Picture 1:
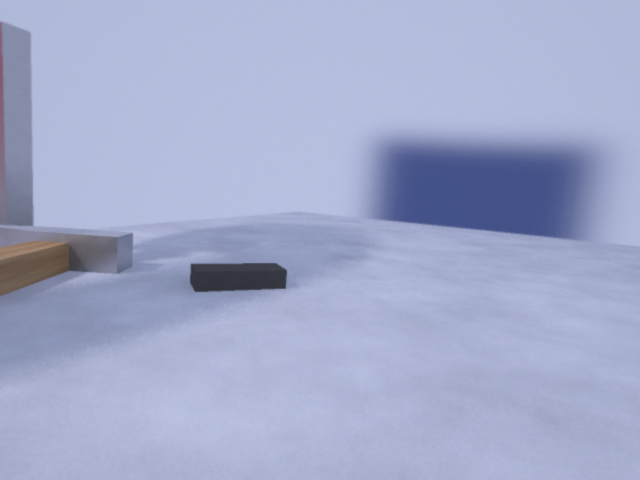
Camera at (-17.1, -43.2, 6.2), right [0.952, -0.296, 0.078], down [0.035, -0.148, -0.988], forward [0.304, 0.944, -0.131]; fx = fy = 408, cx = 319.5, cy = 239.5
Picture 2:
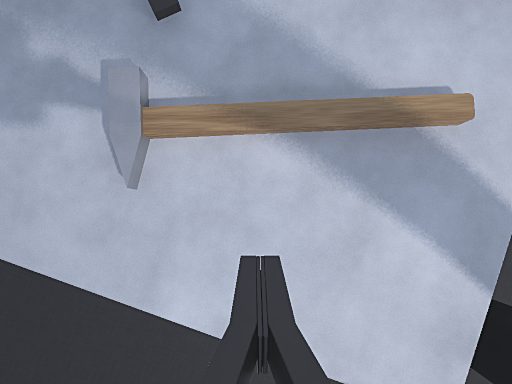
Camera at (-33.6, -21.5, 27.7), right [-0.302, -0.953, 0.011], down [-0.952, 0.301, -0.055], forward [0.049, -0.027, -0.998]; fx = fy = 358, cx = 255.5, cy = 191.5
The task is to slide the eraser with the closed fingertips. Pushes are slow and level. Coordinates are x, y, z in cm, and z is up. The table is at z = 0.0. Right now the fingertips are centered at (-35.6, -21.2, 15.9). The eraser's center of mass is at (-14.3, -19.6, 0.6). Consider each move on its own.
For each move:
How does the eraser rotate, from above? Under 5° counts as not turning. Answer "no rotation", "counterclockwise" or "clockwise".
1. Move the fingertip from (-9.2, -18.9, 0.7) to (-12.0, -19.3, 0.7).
no rotation
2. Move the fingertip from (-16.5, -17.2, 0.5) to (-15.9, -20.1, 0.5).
counterclockwise
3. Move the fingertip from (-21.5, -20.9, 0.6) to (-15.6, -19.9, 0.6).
no rotation
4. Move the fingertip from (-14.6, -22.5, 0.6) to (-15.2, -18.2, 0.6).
clockwise
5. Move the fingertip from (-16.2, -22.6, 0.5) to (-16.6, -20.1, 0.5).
clockwise
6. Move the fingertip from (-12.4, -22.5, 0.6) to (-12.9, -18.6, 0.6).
counterclockwise
